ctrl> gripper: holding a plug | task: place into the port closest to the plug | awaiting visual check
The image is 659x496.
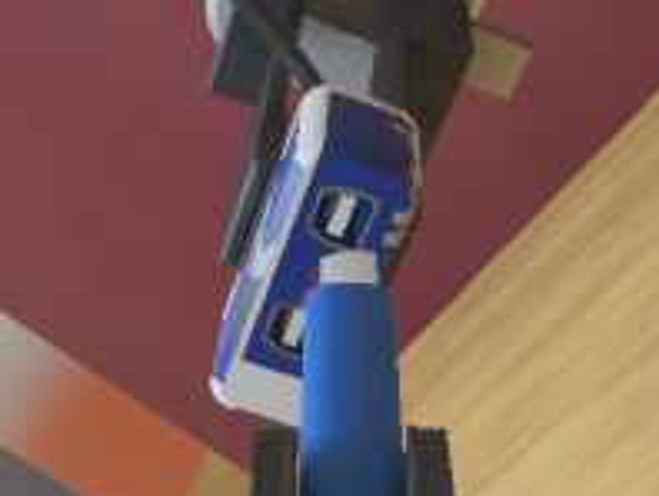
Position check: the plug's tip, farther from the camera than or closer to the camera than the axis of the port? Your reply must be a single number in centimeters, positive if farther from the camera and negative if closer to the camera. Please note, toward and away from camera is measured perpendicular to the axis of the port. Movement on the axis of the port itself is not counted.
0.19
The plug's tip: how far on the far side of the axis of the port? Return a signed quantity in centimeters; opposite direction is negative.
0.19
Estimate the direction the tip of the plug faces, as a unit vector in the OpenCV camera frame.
[0.01, -0.72, 0.69]
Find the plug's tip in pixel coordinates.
(347, 275)
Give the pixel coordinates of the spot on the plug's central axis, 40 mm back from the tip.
(350, 474)
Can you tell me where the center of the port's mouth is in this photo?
(341, 218)
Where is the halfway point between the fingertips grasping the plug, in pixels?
(350, 492)
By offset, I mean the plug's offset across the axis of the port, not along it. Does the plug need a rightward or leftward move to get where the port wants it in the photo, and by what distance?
Leftward, 1.2 mm
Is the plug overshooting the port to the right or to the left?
right
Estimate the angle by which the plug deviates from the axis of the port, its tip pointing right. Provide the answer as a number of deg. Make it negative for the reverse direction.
-2
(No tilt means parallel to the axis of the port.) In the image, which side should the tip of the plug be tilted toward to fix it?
Right
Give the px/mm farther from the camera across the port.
6.4
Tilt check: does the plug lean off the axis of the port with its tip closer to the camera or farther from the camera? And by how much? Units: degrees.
closer, 5 degrees
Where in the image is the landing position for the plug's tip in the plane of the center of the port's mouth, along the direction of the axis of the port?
(349, 230)
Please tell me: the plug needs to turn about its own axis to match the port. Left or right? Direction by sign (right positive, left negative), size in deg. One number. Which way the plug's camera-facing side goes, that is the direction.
18
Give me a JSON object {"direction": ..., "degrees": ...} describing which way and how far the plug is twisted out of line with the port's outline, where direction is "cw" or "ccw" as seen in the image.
{"direction": "ccw", "degrees": 18}
